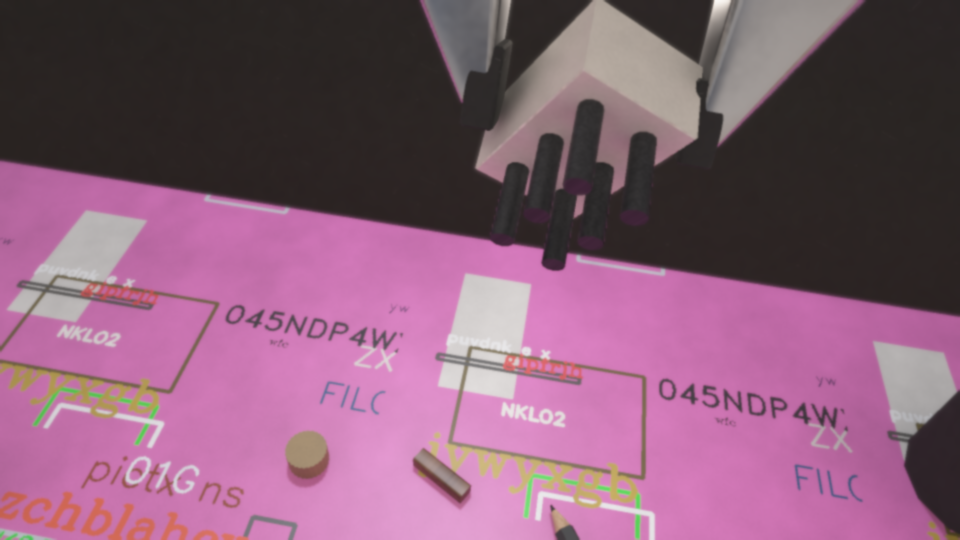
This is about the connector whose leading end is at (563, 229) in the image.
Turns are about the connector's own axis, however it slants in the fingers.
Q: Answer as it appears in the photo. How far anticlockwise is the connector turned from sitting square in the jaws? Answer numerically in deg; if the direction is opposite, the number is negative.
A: -28
